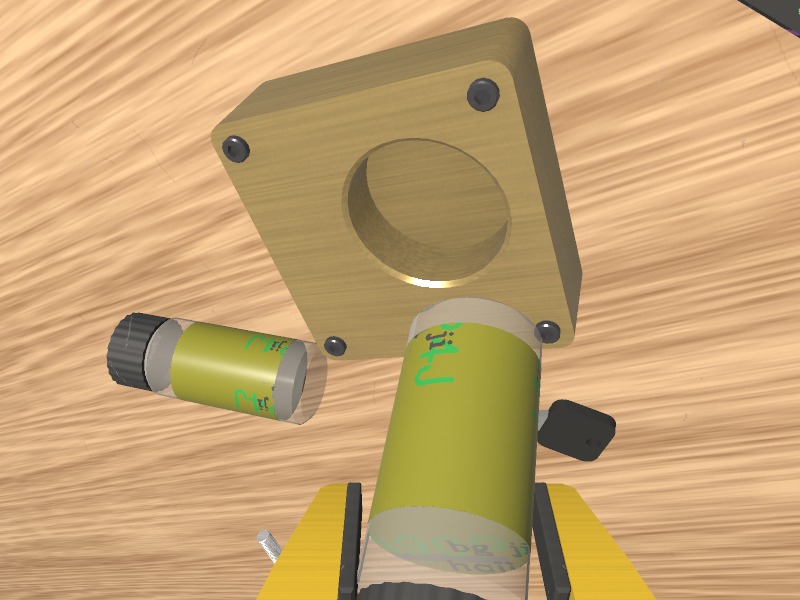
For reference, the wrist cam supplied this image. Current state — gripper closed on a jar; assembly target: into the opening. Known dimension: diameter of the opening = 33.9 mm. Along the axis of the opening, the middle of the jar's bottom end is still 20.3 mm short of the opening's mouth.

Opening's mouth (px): (424, 218)
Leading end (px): (476, 333)
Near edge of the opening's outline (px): (445, 148)
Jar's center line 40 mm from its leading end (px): (447, 541)
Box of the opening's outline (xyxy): [346, 143, 506, 284]
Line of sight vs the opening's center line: 36 degrees
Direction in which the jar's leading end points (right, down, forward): [0.18, -0.75, 0.64]
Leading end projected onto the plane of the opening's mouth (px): (494, 268)
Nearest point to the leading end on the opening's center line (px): (396, 278)
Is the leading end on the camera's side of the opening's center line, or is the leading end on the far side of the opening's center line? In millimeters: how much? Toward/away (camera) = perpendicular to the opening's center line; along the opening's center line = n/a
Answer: Far side, 6.0 mm
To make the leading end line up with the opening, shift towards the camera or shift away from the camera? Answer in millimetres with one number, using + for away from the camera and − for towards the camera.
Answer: -6.0
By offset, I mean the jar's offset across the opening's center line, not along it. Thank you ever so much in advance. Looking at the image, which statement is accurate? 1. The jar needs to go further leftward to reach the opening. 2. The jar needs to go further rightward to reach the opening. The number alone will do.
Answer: 1
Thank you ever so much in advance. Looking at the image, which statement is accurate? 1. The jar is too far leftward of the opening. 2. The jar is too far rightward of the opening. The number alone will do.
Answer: 2
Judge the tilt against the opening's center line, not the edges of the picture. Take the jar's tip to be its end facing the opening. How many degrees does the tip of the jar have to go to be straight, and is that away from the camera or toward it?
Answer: 8°, away from the camera
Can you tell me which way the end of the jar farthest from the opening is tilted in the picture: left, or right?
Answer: Right
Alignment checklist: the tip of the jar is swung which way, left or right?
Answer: left
